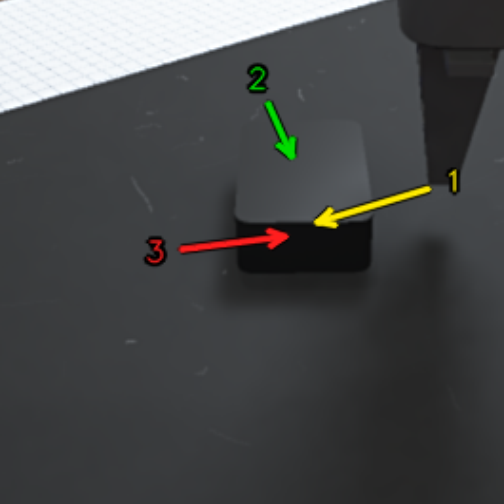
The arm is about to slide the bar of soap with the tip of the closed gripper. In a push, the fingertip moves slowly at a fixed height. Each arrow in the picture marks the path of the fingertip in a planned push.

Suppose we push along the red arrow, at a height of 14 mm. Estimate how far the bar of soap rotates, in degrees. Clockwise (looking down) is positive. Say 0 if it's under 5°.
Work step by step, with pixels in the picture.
The push goes from [182, 249] to [284, 236].
In the picture, it goes mostly right.
The center of mass is at [302, 191].
The push's line passes below the center of mass.
Pushing right, below the center of mass, turns it counterclockwise.
Answer: -23
